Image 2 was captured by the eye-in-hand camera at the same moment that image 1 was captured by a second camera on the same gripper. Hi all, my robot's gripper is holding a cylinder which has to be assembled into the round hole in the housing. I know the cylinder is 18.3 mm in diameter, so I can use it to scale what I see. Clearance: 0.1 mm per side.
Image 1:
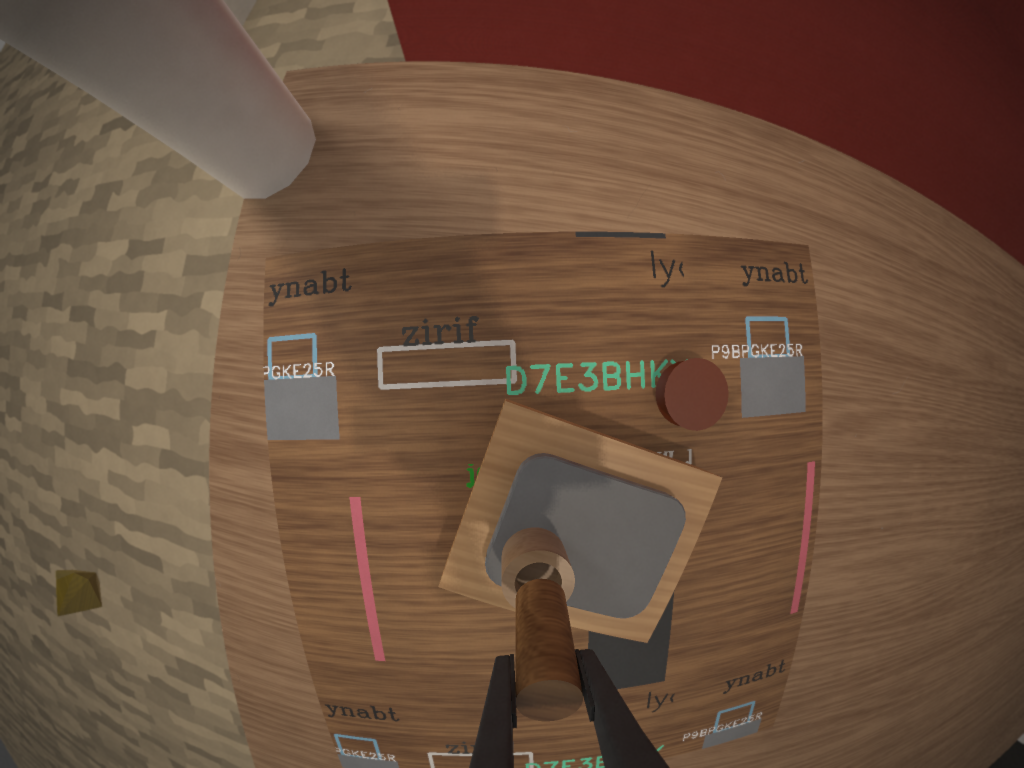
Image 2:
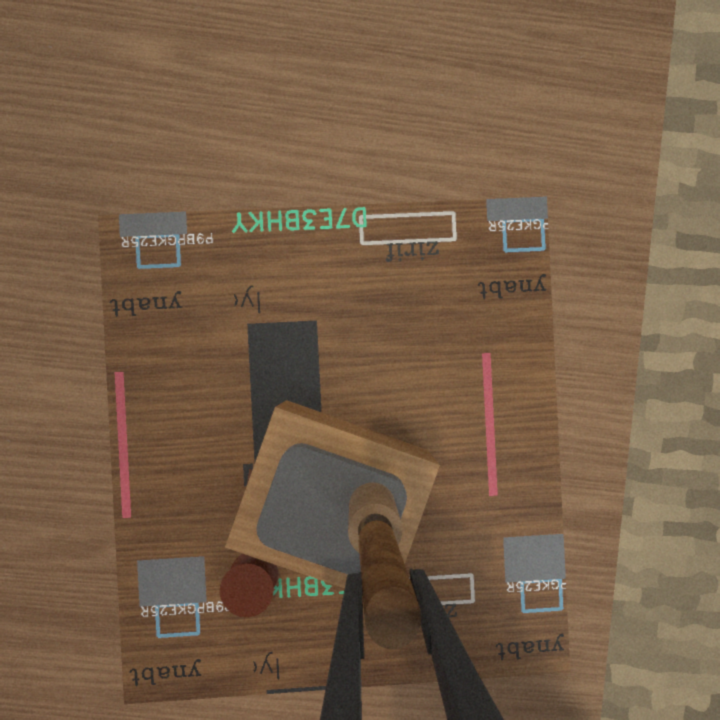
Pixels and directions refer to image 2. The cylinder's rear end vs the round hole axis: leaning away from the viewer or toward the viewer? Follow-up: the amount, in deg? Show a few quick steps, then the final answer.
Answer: If it were straight, the cylinder would be seen about 31° from end-on
It's seen about 25° from end-on
Its rear end leans 31 - 25 = 6° toward the viewer, so its leading end points away from the viewer
So: Toward, 6 degrees
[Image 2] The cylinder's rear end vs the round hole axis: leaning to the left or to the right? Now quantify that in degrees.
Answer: Right, 2 degrees
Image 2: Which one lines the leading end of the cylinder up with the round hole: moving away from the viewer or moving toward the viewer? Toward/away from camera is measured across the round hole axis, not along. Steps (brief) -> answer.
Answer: Image 2: leading end at [376, 540], round hole at [375, 531]
Image 1: leading end at [540, 598], round hole at [538, 583]
Let g be the gap along the axis, d the offset away from image 2's camera, and s the offset to the right in image 2
s ≈ 0.1 mm
In image 2 it looks 3.9 mm out along the axis: 0.5 g + 0.87 d = 3.9
In image 1 it looks 5.9 mm out along the axis: 0.45 g - 0.89 d - 0.05 s = 5.9
Solving: g = 10.3 mm, d = -1.4 mm
So: Away
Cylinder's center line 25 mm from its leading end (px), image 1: [544, 641]
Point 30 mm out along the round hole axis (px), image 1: [545, 622]
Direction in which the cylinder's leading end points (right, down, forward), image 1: [0.01, -0.12, 0.99]
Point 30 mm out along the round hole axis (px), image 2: [380, 571]
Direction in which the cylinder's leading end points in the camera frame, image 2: [-0.05, 0.12, 0.99]
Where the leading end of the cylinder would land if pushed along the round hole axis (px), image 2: [375, 528]
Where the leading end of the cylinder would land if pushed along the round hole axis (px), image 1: [538, 586]
